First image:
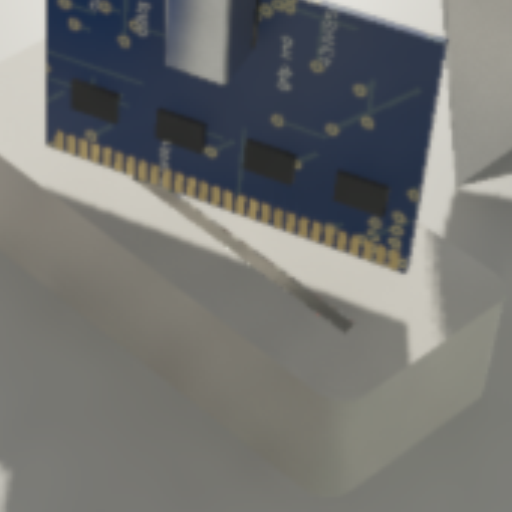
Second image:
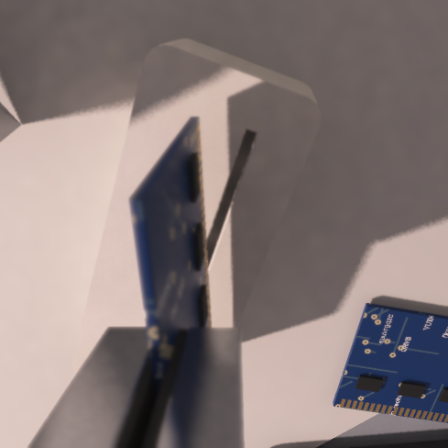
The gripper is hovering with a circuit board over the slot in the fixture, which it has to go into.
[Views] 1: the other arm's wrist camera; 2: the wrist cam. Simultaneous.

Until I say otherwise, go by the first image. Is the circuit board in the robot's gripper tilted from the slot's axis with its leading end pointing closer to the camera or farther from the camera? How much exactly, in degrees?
0 degrees
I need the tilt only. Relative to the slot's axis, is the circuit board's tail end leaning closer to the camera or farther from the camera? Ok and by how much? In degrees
0 degrees
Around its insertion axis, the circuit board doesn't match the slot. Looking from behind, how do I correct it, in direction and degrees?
Clockwise by 20°
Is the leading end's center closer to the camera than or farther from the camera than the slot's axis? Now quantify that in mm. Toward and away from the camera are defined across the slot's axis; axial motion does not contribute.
0.1 mm closer
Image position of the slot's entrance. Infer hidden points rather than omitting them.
[202, 221]
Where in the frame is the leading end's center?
[221, 206]
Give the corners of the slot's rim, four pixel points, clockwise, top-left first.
[64, 129], [75, 122], [354, 322], [343, 330]
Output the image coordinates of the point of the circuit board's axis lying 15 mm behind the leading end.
[227, 127]
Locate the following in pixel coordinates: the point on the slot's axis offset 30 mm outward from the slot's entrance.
[216, 59]
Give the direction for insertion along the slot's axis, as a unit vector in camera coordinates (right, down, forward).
[0.00, 0.70, 0.71]
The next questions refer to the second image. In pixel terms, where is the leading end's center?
[203, 247]
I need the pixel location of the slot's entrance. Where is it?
[209, 249]
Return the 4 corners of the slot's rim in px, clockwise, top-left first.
[245, 130], [256, 134], [181, 345], [172, 342]
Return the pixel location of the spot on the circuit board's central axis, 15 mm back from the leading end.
[192, 286]
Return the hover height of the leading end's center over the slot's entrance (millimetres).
3.4
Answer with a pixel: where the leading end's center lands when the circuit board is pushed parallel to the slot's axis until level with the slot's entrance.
[205, 240]
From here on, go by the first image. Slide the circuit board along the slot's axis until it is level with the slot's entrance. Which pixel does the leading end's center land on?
[219, 223]
